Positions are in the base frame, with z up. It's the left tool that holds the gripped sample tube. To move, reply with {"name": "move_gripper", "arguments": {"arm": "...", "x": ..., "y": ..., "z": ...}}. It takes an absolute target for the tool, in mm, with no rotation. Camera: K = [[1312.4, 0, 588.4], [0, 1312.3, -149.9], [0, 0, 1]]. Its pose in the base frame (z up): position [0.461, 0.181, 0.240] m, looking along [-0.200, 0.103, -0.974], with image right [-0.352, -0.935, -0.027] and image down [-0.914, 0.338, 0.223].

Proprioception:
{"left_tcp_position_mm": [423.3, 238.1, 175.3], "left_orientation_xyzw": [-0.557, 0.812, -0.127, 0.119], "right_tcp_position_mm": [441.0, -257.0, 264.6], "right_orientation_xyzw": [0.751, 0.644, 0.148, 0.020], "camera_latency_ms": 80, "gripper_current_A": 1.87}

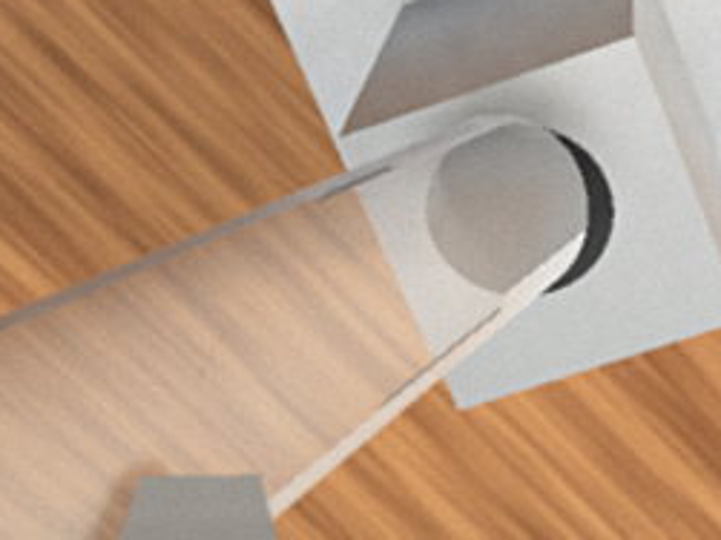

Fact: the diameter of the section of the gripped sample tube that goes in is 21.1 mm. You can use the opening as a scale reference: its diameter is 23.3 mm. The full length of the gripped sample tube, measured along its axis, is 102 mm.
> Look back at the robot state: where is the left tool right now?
[423.3, 238.1, 175.3]
